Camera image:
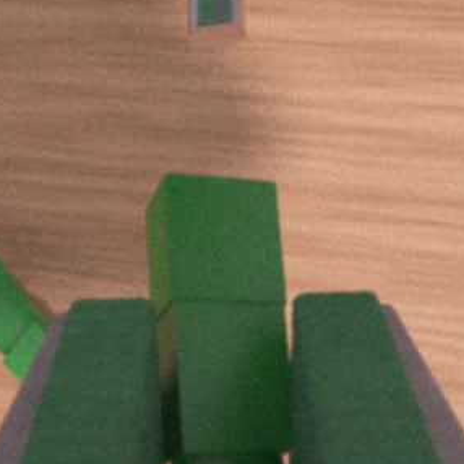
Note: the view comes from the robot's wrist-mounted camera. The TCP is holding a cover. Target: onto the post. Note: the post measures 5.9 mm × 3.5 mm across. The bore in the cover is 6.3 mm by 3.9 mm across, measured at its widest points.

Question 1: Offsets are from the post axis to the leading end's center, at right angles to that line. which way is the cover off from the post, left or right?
left

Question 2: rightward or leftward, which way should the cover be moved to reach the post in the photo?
rightward

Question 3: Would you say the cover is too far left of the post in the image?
Yes

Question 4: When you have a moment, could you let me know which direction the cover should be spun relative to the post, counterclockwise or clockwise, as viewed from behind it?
Counterclockwise

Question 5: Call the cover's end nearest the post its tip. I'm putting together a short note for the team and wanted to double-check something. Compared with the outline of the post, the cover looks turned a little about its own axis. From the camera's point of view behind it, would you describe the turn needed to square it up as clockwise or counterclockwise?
Counterclockwise

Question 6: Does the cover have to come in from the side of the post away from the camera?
Yes

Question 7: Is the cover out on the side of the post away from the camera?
Yes

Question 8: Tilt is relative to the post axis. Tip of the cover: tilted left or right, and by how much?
Left by 2°

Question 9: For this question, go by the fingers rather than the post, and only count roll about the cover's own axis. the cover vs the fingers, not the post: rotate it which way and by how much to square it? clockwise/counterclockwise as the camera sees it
counterclockwise, 18°
